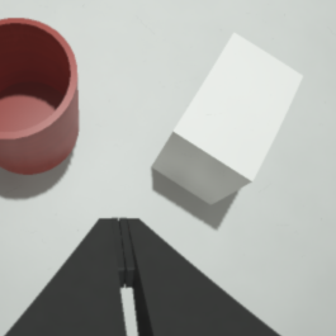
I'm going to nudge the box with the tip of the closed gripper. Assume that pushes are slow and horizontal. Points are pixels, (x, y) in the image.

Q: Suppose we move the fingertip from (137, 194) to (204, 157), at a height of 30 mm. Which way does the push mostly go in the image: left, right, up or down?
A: right

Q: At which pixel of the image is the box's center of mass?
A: (223, 125)

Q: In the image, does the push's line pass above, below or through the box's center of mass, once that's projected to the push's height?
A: Below it

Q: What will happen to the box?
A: It slides, and turns counterclockwise by about 10° (seen from above).
